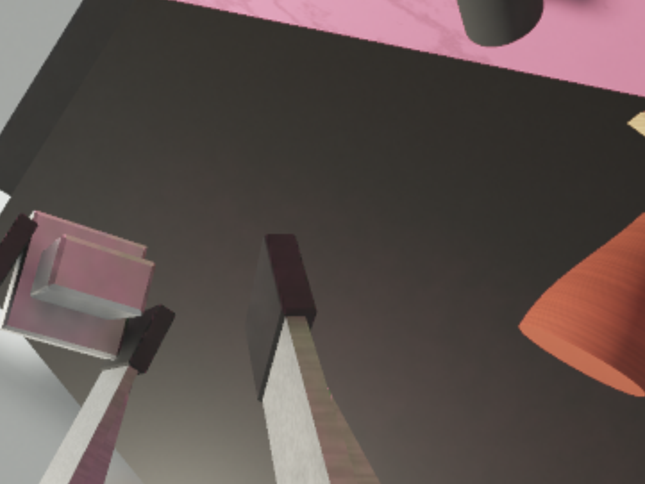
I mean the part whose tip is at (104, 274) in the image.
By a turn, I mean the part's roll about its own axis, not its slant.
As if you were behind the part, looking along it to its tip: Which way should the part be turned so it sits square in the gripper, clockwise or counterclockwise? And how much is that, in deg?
16° counterclockwise
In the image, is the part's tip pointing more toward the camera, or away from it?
Toward
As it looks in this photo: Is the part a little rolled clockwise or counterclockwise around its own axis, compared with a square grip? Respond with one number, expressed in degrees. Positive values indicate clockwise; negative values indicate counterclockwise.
-16
